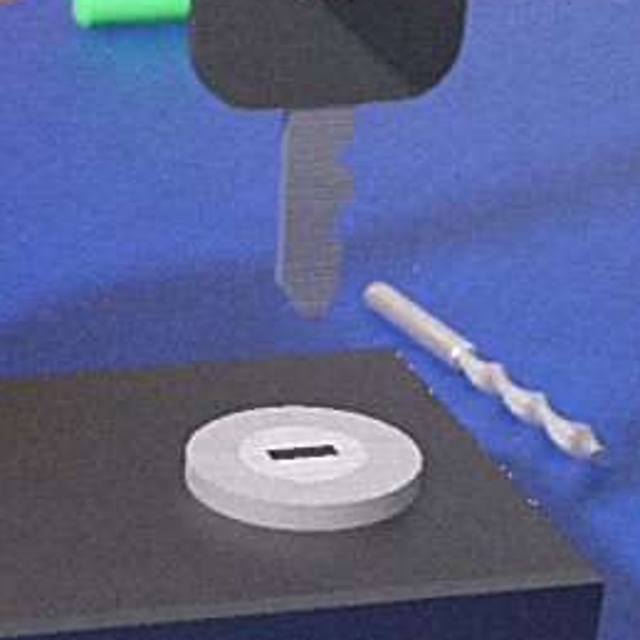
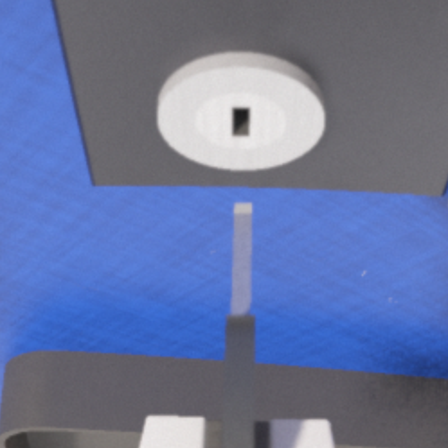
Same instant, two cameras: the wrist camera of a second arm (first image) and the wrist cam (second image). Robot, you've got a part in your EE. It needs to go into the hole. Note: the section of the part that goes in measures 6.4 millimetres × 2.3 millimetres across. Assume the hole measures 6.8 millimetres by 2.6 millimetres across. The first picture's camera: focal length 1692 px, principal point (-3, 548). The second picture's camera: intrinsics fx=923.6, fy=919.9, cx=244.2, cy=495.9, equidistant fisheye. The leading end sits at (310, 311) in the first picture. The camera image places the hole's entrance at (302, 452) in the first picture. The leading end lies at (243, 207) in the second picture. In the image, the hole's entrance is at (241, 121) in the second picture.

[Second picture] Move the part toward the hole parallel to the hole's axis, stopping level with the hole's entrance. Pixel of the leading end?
(245, 122)
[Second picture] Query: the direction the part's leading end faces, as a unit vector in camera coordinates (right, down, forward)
[0.02, -0.96, 0.27]
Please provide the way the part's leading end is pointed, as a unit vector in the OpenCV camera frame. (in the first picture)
[0.03, 0.88, 0.47]
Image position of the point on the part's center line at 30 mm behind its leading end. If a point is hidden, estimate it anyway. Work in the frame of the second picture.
(238, 422)
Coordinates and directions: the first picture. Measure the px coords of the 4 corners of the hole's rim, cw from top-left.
(265, 450), (332, 444), (340, 455), (272, 461)
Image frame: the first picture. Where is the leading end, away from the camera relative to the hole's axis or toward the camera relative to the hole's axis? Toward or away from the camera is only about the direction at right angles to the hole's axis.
Away
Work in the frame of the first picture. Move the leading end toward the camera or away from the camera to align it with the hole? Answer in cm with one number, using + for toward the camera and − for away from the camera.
0.06
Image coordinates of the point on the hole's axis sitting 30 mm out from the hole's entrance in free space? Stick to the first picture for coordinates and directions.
(319, 150)
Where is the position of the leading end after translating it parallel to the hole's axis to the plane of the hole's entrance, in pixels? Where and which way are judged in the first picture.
(302, 450)
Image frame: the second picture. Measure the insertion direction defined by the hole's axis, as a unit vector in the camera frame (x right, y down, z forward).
[0.02, -0.96, 0.27]
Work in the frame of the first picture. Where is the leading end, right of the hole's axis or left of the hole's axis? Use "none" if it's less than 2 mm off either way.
none
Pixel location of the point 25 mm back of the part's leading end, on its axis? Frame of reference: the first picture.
(325, 42)
